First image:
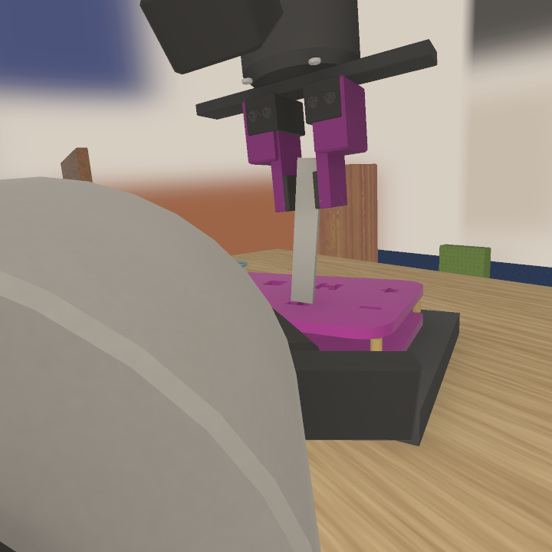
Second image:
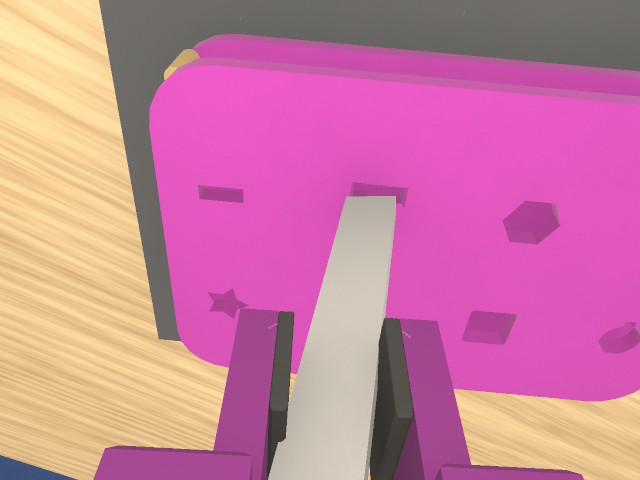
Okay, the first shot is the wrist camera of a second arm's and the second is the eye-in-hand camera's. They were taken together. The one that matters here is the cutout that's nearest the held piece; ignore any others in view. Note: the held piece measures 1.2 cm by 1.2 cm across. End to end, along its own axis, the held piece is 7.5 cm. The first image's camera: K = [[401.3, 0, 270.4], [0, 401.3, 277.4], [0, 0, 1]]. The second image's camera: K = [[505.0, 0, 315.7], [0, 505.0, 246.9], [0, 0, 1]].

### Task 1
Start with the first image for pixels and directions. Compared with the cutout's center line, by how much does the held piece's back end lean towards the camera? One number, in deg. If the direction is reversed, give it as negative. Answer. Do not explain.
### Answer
5

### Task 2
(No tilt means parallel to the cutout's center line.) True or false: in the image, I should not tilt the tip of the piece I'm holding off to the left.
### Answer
True

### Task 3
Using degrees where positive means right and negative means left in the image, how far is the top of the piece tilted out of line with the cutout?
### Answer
5°

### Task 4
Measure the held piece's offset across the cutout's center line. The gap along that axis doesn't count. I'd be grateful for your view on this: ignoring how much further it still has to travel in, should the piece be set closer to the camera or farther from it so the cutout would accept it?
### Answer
closer

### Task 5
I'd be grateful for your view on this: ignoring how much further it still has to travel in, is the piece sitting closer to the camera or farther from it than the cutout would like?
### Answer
farther

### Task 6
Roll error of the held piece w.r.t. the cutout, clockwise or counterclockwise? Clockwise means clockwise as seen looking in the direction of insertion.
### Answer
Counterclockwise
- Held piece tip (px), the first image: (304, 298)
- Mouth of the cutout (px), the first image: (301, 301)
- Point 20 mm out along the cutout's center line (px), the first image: (299, 266)
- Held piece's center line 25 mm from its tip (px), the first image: (306, 255)
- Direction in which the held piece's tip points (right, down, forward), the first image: [-0.03, 0.95, 0.30]
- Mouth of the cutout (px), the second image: (376, 208)
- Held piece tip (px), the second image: (371, 217)
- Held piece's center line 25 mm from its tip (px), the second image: (360, 279)
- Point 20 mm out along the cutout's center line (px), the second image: (379, 259)
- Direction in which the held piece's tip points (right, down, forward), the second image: [0.18, -0.56, 0.81]
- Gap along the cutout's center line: 0.0012 m
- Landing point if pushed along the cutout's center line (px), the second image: (371, 214)
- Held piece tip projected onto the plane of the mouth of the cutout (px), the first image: (304, 300)

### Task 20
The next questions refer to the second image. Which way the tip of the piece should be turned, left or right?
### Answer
It should be turned to the left.

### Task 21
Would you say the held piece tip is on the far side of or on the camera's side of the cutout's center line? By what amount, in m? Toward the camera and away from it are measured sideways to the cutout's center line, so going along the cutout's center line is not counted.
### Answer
0.0017 m to the far side

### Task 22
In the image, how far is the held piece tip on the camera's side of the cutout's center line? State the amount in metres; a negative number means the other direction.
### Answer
-0.0017
